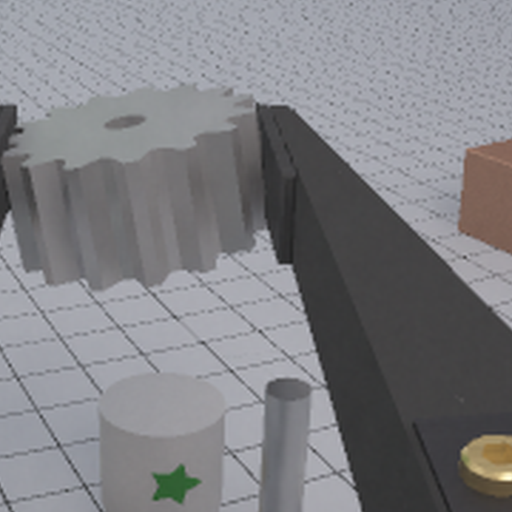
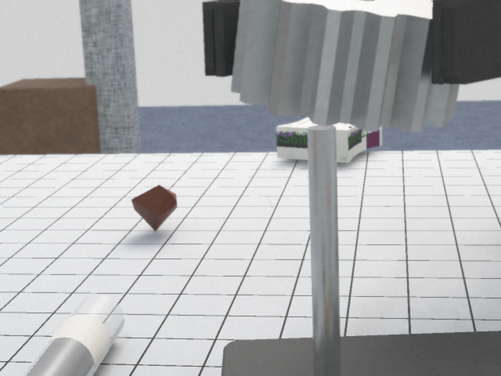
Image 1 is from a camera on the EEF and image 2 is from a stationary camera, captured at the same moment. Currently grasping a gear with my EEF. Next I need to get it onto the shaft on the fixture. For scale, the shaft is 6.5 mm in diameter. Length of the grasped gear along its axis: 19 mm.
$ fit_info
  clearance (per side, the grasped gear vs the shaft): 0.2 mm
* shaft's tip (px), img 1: (288, 388)
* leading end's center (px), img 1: (145, 234)
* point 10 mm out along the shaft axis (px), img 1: (292, 324)
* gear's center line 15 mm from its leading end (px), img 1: (129, 145)
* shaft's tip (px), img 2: (321, 127)
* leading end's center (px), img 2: (341, 101)
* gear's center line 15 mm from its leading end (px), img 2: (353, 19)
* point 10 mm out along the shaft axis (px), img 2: (320, 82)
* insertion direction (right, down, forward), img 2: [0.04, 0.97, 0.24]
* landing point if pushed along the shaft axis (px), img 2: (342, 161)
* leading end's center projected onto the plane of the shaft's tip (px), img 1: (145, 297)
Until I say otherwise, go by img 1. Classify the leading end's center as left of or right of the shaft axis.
left
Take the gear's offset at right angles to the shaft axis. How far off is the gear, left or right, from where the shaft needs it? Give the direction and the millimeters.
21.7 mm left
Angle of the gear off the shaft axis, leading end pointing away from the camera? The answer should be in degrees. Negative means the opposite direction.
+1
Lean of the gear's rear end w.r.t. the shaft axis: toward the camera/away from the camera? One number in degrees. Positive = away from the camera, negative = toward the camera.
-1
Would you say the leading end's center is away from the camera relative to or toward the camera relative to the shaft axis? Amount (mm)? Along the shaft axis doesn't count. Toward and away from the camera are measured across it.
away, 29.0 mm
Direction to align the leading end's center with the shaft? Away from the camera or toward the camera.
toward
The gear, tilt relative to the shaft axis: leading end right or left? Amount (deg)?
right, 10°
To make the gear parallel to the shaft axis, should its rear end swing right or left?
right
